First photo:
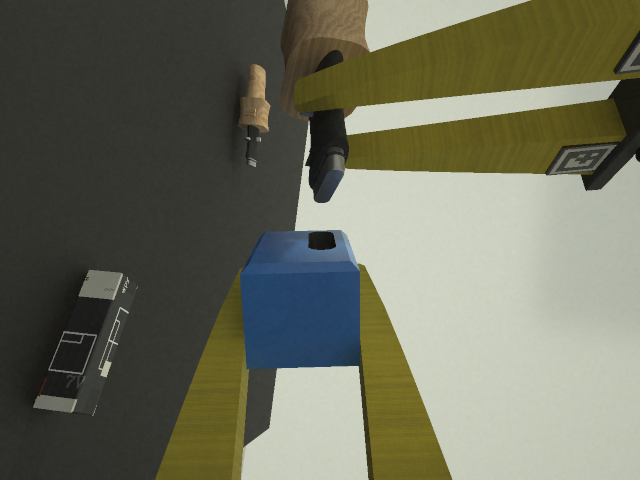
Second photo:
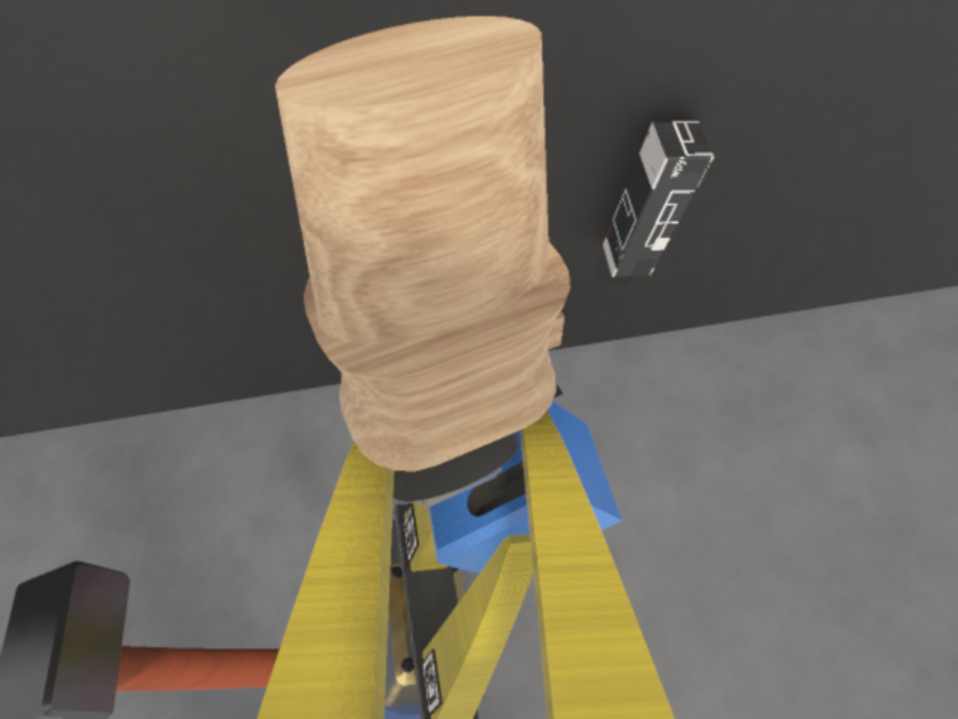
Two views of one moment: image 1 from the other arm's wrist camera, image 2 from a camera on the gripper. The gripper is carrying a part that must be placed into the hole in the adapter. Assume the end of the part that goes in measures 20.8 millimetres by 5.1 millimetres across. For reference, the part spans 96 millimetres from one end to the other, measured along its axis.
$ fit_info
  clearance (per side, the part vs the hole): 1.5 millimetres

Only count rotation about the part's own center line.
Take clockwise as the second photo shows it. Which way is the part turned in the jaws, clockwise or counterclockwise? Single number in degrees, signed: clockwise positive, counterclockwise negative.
-22.7
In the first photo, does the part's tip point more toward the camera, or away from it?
Toward
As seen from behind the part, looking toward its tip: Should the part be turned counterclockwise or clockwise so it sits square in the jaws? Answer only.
Clockwise
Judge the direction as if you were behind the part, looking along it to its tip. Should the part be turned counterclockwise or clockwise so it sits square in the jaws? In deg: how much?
22.7° clockwise
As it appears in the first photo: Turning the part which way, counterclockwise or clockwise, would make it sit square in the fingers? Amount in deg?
22.7° counterclockwise
